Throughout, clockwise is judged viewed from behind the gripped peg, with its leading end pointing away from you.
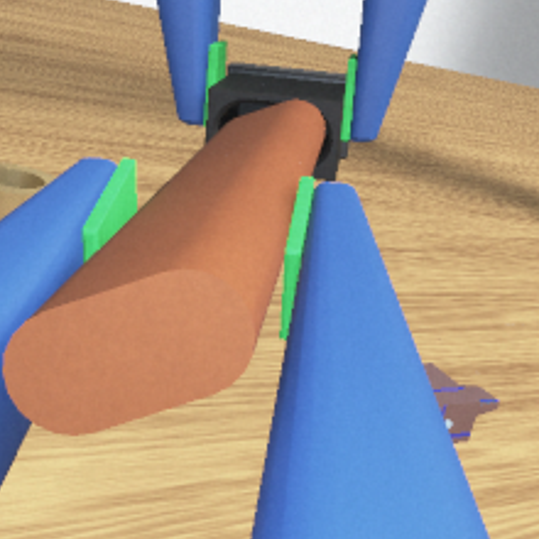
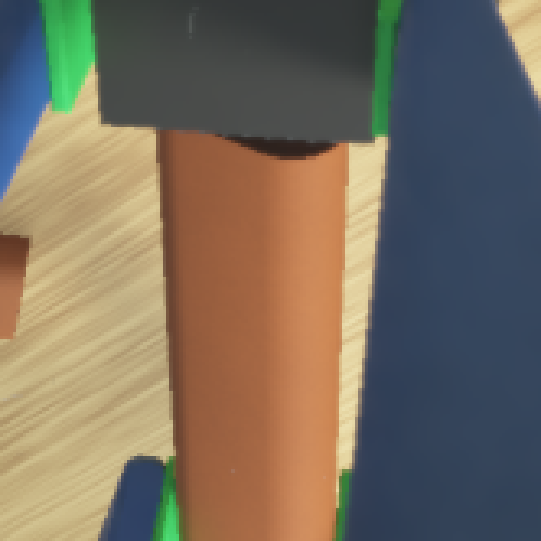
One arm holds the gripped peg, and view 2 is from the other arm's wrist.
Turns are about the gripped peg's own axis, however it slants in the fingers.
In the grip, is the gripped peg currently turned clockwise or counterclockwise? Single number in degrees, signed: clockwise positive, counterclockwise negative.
-25
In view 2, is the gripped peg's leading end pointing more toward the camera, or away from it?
Toward
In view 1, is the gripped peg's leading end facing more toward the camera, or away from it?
Away
